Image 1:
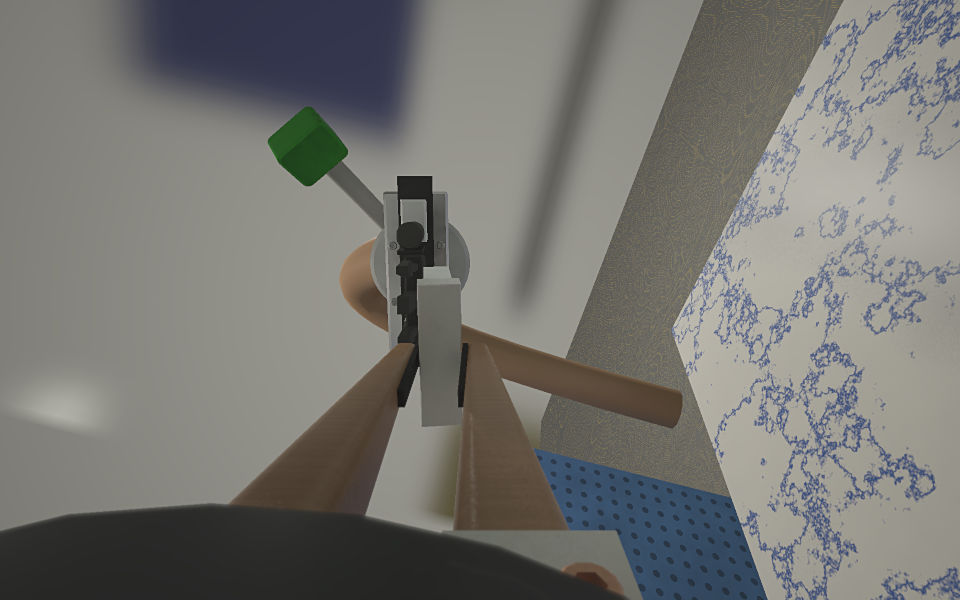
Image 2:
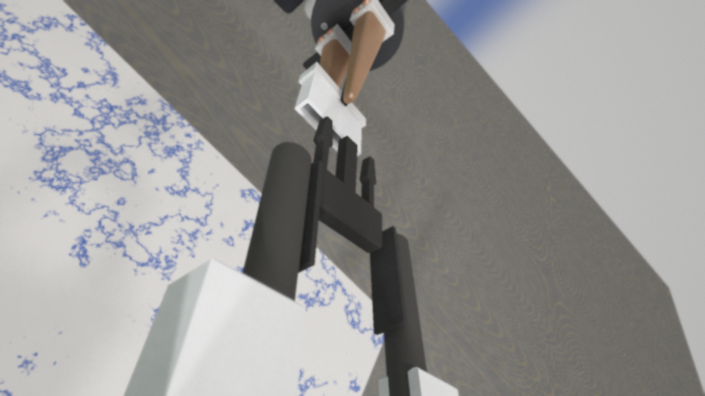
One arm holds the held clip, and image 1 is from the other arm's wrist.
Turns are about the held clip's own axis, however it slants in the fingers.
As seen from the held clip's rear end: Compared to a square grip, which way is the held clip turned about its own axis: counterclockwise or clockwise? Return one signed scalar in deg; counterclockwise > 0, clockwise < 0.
0

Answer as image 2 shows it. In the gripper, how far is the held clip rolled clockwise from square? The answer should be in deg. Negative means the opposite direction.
0

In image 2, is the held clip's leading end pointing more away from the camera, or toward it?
away
